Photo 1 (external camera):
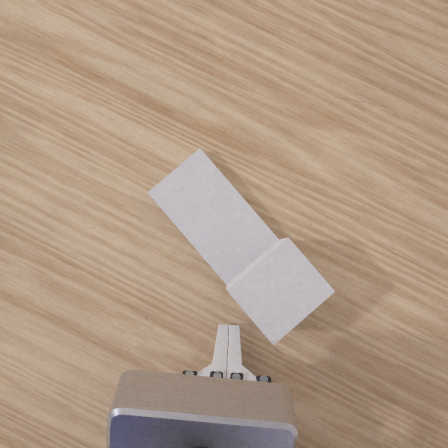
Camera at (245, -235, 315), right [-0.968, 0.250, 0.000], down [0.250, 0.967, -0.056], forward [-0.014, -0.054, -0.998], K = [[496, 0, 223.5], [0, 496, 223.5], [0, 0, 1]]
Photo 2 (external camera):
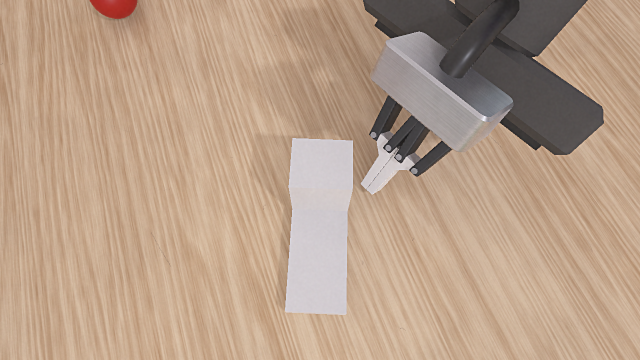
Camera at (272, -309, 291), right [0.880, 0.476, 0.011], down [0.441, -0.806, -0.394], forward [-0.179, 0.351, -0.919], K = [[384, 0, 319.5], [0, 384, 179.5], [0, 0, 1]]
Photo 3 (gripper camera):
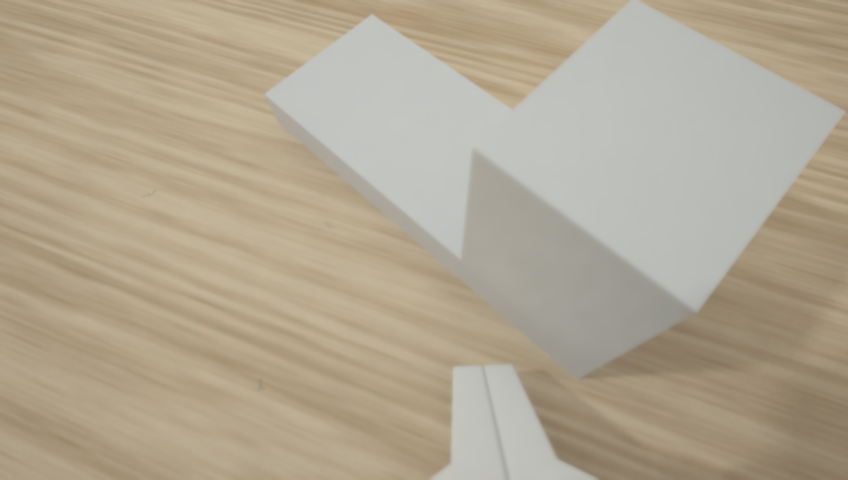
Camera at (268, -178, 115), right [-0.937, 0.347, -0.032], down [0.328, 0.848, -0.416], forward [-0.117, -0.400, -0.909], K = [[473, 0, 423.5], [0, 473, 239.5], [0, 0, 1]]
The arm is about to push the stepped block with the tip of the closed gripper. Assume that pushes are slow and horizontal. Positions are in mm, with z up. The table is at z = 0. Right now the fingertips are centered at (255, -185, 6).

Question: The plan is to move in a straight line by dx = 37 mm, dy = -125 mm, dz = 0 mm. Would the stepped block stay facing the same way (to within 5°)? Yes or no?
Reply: Yes

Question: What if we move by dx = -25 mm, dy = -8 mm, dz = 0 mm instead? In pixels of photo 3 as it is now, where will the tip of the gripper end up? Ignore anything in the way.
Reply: (569, 327)
